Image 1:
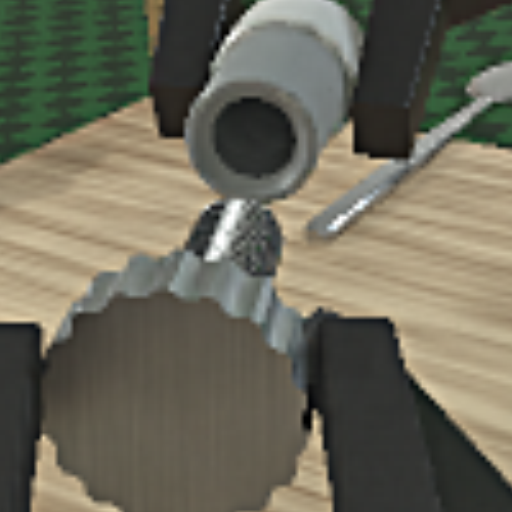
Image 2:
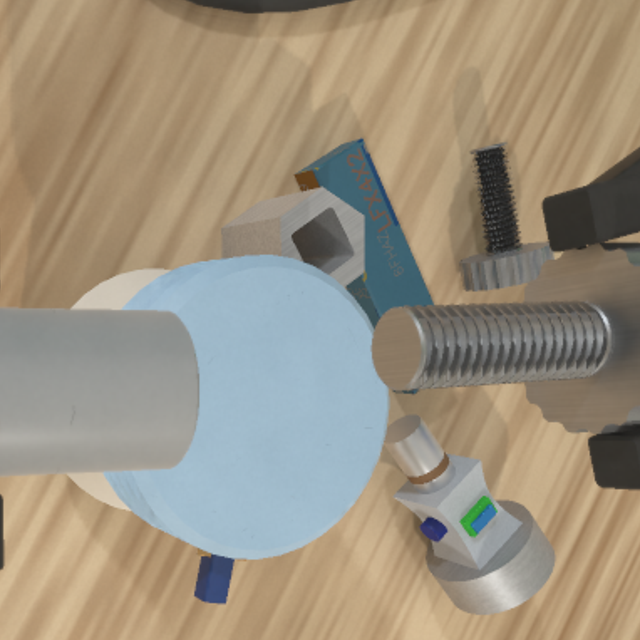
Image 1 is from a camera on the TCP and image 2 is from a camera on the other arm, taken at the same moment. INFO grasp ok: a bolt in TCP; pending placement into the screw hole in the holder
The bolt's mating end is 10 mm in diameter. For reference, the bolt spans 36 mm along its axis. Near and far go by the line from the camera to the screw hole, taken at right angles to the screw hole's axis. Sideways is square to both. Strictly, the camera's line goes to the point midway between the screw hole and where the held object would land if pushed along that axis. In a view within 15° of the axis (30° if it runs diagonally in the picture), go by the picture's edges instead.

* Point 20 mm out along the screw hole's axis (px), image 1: x=215, y=204
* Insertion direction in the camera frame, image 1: [0.19, -0.37, 0.91]
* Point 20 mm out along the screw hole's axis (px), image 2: x=331, y=388
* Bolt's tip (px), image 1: x=238, y=237
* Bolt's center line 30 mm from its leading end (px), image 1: x=185, y=377
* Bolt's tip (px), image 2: x=395, y=349
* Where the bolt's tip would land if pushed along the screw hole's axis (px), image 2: x=167, y=348
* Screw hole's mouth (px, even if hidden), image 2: x=167, y=390
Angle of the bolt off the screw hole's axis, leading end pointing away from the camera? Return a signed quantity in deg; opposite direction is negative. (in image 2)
-1
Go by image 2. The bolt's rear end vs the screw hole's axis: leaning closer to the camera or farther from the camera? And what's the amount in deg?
Farther, 1°
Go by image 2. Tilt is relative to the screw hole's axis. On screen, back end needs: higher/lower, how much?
Lower, 2°
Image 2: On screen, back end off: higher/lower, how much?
Higher, 2°
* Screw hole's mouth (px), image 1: x=250, y=142
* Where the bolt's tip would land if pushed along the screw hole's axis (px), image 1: x=286, y=144
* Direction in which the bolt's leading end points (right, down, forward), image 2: [-0.93, 0.08, -0.37]
